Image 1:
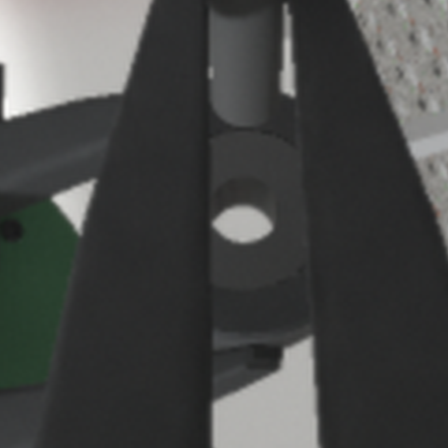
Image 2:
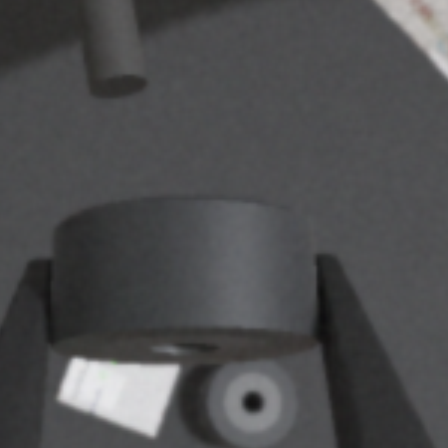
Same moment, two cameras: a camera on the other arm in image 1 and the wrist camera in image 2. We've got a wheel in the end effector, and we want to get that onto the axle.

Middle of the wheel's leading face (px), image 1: [243, 209]
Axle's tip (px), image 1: [246, 96]
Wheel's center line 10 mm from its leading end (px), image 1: [242, 226]
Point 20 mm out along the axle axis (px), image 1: [245, 167]
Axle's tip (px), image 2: [118, 87]
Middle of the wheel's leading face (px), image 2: [182, 230]
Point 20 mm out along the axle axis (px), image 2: [142, 221]
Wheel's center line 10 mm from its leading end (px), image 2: [184, 302]
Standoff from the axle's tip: 2.22 cm
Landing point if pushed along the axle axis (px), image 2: [153, 80]
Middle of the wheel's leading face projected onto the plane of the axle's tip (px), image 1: [245, 133]

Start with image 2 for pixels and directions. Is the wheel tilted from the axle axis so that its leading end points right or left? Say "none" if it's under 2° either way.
Right

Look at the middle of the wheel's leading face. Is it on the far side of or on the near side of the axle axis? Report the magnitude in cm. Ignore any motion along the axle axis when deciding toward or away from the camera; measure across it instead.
0.00 cm

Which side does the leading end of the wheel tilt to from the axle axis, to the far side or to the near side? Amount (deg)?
1° to the far side

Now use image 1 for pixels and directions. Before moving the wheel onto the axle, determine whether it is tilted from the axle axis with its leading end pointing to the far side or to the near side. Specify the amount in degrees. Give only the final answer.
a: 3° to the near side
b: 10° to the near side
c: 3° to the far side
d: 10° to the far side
b

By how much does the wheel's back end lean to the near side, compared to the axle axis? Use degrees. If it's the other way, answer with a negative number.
-10
